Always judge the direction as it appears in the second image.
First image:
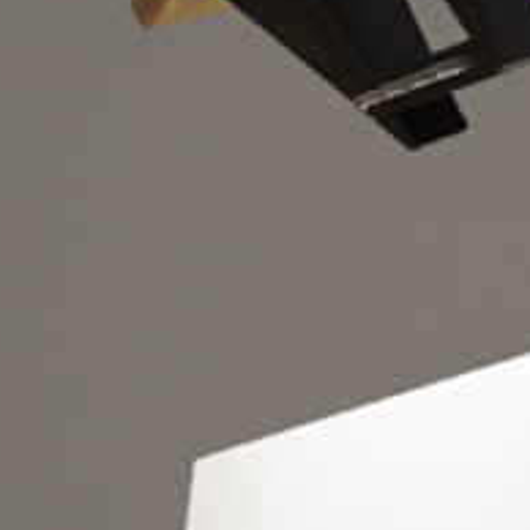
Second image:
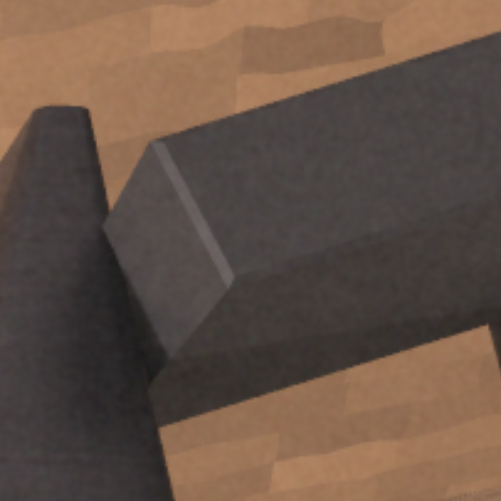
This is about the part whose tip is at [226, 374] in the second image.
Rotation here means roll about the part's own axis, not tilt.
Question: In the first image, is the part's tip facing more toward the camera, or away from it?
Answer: Toward
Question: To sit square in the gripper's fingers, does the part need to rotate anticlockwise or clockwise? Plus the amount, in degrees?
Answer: Clockwise, 17 degrees
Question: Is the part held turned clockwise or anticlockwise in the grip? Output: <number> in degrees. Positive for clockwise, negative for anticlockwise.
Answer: -17
